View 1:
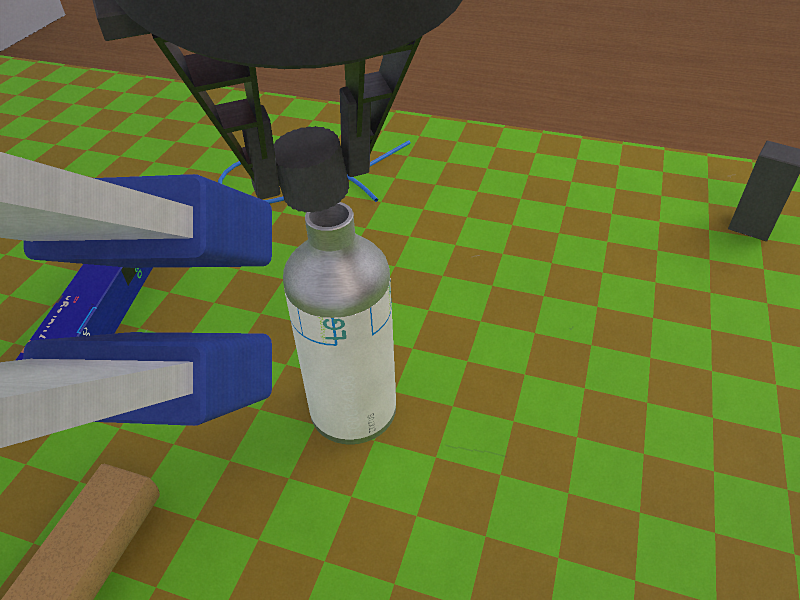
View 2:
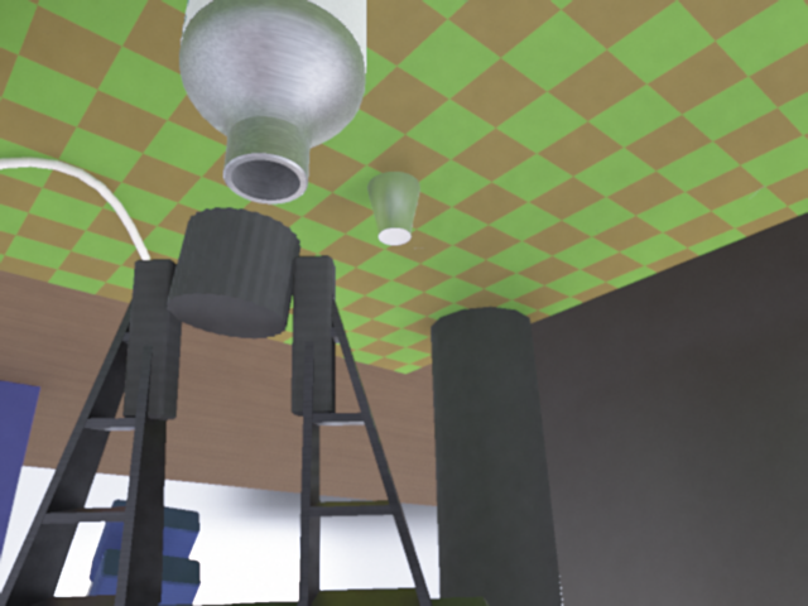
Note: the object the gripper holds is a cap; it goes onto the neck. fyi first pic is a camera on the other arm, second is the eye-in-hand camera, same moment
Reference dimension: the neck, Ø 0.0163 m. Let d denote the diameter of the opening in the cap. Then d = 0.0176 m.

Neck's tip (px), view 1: (329, 214)
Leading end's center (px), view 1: (316, 190)
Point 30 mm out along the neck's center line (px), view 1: (318, 134)
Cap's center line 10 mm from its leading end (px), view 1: (309, 164)
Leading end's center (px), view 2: (245, 237)
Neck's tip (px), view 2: (266, 181)
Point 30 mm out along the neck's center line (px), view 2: (254, 321)
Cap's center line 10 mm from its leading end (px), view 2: (235, 284)
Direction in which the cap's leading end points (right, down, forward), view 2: [0.09, -0.91, 0.39]
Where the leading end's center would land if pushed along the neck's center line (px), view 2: (250, 186)
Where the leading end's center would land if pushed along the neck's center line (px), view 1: (320, 219)
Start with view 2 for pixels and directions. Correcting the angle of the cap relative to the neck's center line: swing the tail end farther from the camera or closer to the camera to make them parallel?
Closer
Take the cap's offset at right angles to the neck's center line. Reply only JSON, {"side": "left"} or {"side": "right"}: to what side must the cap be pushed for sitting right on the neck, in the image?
{"side": "right"}
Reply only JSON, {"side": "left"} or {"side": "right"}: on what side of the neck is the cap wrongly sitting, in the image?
{"side": "left"}
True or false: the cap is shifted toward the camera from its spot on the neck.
False
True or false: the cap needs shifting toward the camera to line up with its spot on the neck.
True
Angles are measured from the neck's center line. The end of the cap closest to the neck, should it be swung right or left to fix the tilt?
It should be swung left.
